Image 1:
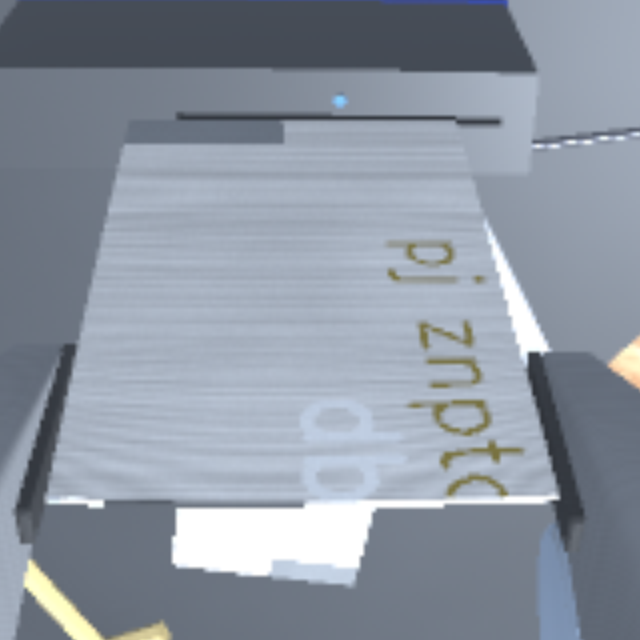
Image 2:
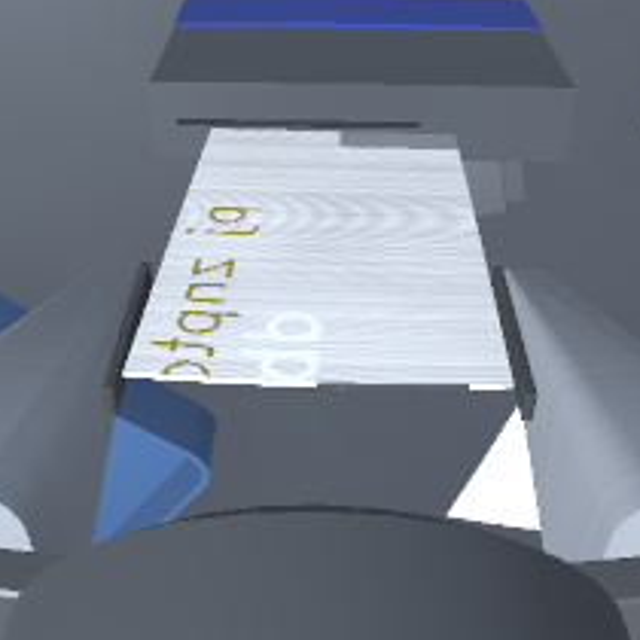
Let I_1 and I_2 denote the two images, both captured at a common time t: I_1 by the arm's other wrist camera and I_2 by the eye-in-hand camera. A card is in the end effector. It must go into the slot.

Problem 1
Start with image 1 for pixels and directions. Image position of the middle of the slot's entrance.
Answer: [339, 119]
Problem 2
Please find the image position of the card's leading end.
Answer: [292, 121]
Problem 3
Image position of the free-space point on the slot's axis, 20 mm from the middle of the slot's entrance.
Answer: [342, 173]
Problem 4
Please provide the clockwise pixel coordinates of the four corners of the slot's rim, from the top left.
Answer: [180, 112], [497, 117], [497, 126], [181, 121]
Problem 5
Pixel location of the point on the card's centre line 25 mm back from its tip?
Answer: [295, 200]
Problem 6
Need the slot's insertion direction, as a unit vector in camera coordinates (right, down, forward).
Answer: [0.00, -0.44, 0.90]
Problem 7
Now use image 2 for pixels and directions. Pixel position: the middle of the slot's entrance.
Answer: [297, 123]
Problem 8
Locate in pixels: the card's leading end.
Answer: [332, 133]
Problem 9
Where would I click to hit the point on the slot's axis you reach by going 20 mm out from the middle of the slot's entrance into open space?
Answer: [294, 167]
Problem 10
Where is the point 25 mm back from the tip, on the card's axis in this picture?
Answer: [329, 184]
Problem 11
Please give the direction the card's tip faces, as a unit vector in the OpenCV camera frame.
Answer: [0.03, -0.38, 0.92]
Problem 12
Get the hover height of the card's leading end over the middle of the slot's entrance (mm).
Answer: 2.8
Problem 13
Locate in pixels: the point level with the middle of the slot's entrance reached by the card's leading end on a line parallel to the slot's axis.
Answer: [332, 127]
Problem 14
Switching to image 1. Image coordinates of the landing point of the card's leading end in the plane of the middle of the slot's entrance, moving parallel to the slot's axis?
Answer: [293, 114]
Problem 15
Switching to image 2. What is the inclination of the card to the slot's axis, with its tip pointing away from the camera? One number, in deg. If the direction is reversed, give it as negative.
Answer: 3
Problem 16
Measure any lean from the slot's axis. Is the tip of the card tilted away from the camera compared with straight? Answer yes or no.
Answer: yes
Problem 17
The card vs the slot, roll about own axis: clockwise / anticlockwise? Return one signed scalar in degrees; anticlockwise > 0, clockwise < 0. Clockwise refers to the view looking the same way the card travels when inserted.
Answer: 0
